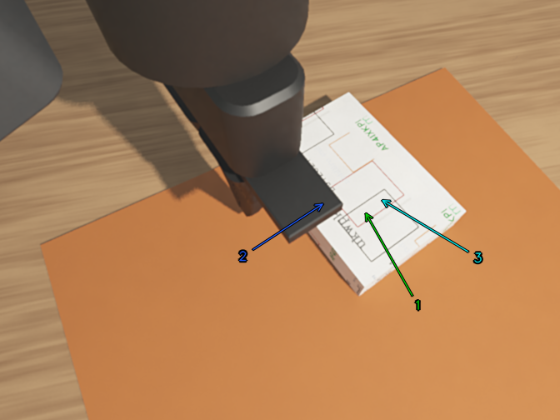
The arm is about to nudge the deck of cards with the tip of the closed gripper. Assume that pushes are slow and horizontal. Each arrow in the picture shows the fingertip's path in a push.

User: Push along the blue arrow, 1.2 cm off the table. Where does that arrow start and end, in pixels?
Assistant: From (253, 249) to (322, 204)

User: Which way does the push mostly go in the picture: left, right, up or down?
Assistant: right

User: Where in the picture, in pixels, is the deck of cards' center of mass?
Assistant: (353, 186)

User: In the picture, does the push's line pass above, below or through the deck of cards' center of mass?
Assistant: Through it

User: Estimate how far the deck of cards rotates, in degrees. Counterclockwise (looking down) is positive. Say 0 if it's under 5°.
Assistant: 0
